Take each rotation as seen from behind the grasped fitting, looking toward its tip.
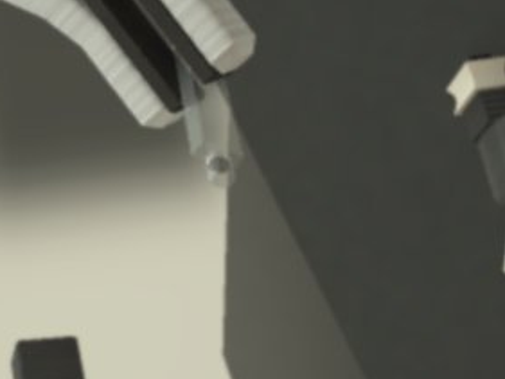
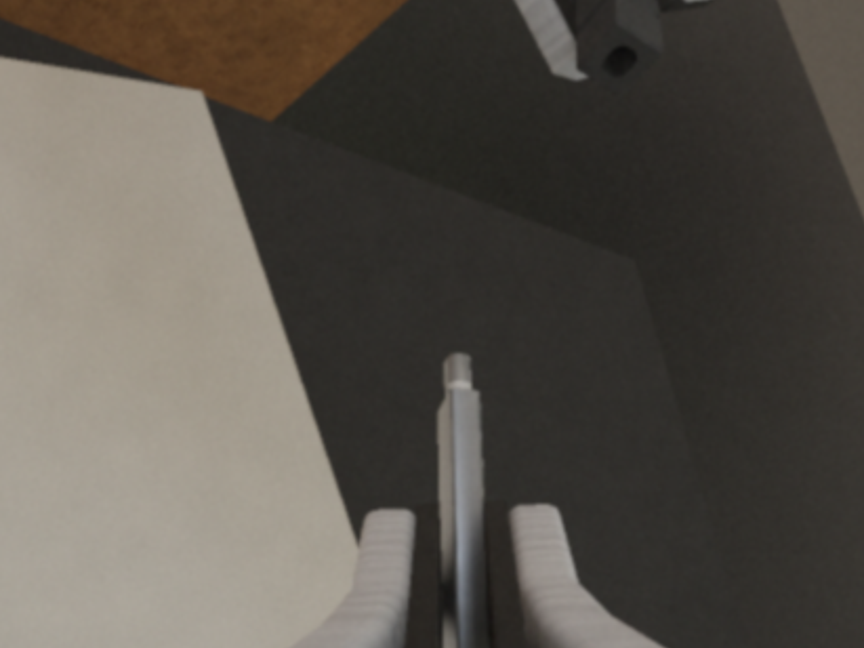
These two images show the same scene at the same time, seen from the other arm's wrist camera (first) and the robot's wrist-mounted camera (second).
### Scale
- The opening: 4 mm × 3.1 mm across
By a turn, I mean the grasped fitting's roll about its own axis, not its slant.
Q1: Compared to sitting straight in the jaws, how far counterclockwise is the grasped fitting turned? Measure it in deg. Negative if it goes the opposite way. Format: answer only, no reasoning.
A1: -13
